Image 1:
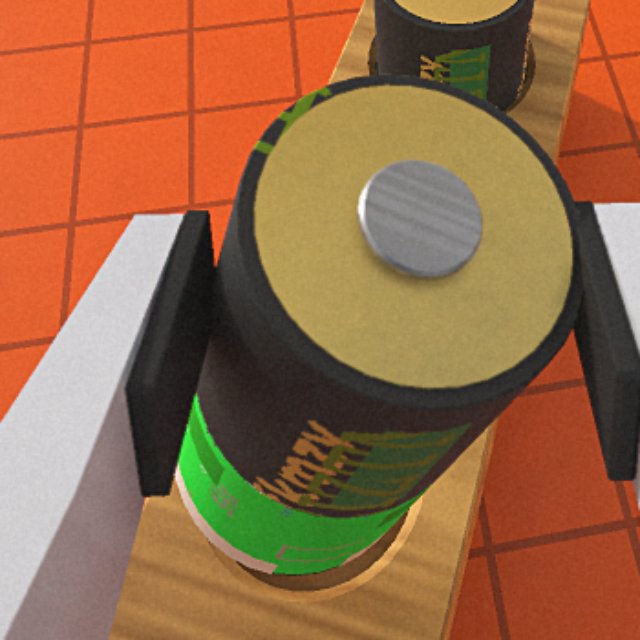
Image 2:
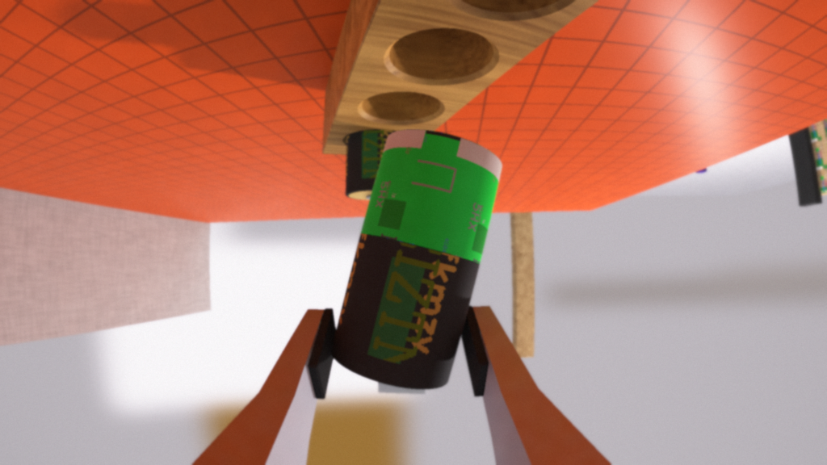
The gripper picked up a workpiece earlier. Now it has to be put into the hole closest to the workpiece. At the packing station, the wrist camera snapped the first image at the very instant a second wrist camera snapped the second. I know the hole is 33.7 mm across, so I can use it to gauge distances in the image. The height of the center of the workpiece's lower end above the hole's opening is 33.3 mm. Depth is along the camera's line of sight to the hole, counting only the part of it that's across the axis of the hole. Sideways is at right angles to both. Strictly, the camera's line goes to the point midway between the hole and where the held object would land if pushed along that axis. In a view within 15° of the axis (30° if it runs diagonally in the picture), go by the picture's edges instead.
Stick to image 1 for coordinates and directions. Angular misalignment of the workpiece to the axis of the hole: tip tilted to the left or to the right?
left

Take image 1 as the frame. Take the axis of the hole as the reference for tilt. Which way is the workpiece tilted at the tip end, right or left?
Left

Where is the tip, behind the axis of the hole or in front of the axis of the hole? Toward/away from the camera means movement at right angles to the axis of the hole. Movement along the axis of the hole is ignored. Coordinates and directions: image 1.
in front

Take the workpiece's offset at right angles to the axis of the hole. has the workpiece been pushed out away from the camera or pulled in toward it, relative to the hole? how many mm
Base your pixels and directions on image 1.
pulled in toward the camera, 5.4 mm
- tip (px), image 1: [298, 436]
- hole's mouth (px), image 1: [312, 470]
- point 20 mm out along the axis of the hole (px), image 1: [301, 428]
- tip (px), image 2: [444, 153]
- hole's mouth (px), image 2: [441, 60]
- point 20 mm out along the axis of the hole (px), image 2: [444, 116]
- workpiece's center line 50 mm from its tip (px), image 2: [399, 328]
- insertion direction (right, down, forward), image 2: [-0.02, -1.00, 0.09]
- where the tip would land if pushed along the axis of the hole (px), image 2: [439, 51]
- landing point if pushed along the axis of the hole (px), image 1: [317, 505]

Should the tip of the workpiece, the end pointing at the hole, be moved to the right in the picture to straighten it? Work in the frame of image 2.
No

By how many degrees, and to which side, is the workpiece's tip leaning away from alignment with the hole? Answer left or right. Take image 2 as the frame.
15 degrees, right
